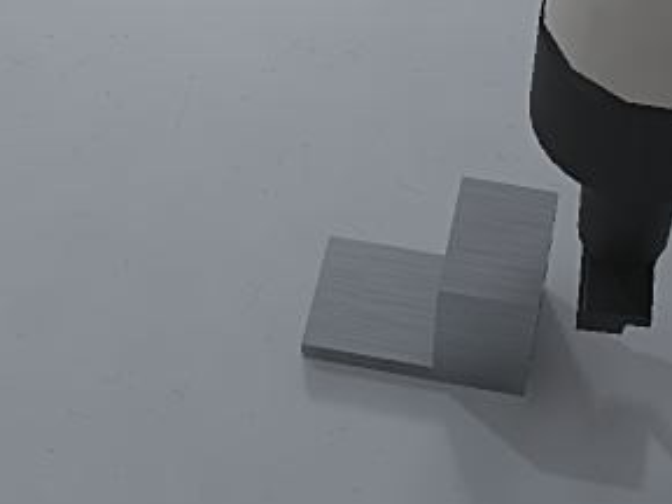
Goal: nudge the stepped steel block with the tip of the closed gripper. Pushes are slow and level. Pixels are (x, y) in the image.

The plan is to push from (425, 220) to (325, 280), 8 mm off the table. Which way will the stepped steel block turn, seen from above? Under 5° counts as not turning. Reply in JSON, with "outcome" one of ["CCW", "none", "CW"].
{"outcome": "CCW"}
